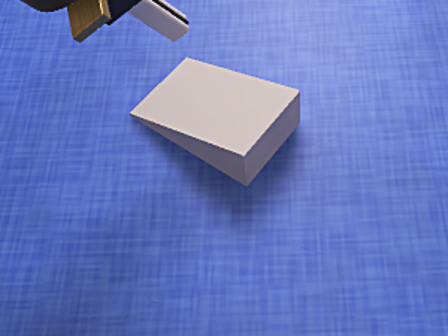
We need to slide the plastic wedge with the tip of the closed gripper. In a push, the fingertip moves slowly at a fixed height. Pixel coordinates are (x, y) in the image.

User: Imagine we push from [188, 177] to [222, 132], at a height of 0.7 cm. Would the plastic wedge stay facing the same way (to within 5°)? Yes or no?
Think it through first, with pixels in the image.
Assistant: In the image, it goes mostly up.
The center of mass is at [229, 118]. Projected to the push's height, it's at [230, 122].
The push's line passes through the center of mass.
Pushing up, through the center of mass, slides it with almost no turn.
Answer: Yes
